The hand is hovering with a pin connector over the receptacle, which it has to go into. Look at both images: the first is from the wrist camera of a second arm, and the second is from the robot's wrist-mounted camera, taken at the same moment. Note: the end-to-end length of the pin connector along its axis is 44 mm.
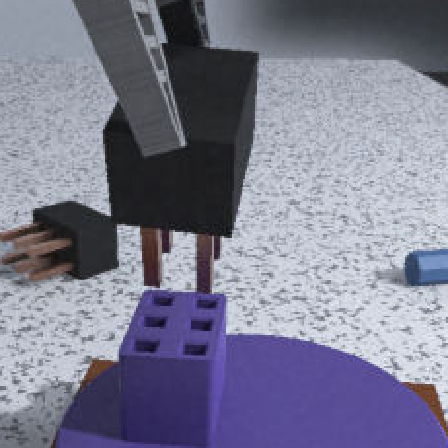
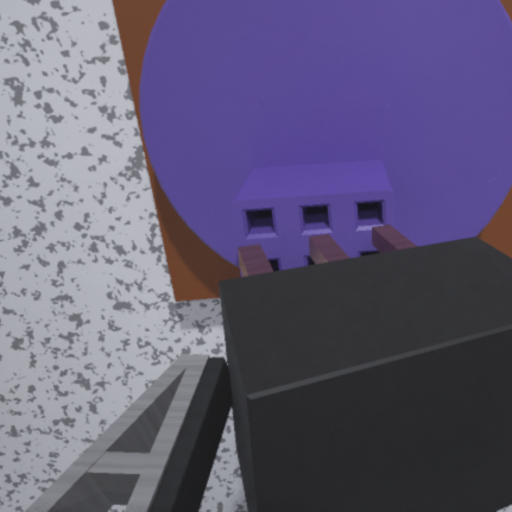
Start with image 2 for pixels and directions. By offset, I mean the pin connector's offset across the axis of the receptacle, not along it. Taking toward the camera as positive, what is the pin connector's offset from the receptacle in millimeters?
3.4 mm

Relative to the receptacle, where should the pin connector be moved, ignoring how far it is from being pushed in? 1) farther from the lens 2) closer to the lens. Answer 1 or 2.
1

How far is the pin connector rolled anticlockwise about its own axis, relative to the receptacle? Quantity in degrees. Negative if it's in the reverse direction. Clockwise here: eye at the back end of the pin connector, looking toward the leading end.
-3

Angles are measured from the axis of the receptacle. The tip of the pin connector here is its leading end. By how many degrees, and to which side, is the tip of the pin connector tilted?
18° to the left

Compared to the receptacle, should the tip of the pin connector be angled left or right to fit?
Right.

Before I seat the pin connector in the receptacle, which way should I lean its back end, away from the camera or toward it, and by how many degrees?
Away from the camera, by 4 degrees.

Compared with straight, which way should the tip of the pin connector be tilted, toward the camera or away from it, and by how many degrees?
Toward the camera, 4°

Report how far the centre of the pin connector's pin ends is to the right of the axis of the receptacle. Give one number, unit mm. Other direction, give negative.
+0.8
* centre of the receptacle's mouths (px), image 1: (176, 322)
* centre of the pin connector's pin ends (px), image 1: (188, 251)
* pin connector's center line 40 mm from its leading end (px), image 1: (187, 105)
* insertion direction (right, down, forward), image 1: [-0.02, 0.91, 0.41]
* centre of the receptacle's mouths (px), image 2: (318, 244)
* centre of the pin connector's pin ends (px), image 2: (320, 275)
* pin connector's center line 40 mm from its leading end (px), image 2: (421, 422)
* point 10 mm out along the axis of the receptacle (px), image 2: (316, 265)
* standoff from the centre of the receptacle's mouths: 20.4 mm
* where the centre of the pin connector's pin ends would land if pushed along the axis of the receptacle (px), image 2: (322, 230)
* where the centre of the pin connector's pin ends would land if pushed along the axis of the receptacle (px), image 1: (188, 325)
